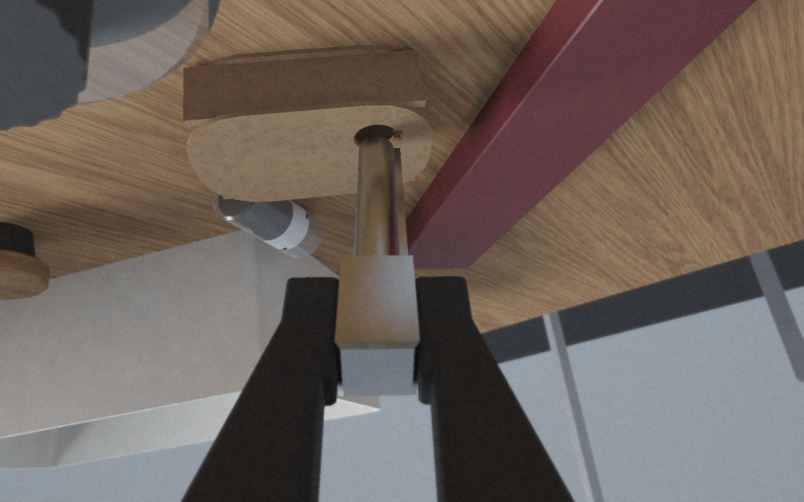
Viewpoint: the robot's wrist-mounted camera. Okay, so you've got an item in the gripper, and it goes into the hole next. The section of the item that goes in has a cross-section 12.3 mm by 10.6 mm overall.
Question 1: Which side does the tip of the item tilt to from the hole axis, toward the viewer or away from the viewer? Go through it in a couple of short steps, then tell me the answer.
If it were straight, the item would be seen about 58° from end-on
It's seen about 28° from end-on
Its tail end leans 58 - 28 = 30° toward the viewer, so its tip points away from the viewer
So: Away
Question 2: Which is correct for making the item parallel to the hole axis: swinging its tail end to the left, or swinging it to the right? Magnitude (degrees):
4 degrees right
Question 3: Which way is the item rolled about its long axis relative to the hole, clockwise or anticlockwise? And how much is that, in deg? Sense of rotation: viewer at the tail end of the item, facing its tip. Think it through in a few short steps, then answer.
Across its tip, its midline runs from [357, 151] to [395, 151]
Matched to the hole, that would run from [357, 151] to [395, 150]
So it's rolled about 1° clockwise
So: 1 degree clockwise
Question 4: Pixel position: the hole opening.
[375, 137]
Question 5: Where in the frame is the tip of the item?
[376, 151]
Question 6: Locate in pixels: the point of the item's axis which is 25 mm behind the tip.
[376, 196]
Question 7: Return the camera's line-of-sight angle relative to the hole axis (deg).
57
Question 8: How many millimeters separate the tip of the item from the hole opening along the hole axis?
4.3 mm
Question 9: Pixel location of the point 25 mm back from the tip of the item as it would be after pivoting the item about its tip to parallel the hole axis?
[387, 226]
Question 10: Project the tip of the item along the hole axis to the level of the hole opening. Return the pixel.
[374, 139]
